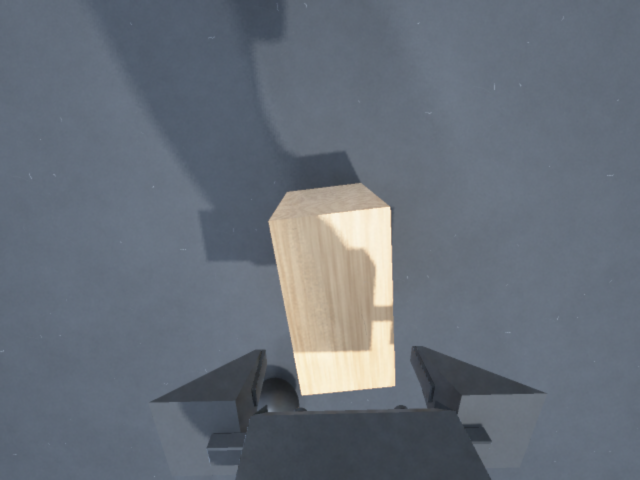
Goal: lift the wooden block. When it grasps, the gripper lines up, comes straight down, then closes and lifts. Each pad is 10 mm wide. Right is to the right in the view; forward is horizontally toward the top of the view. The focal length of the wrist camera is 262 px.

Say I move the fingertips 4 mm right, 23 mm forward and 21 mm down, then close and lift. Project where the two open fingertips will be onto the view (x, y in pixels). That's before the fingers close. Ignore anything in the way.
(277, 297) and (410, 294)

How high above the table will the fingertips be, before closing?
85 mm

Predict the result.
It's held firmly, and lifts cleanly.

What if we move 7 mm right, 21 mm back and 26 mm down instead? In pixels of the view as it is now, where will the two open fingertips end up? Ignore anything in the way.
(286, 351) and (403, 349)

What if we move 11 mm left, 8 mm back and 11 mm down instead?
(252, 353) and (383, 350)
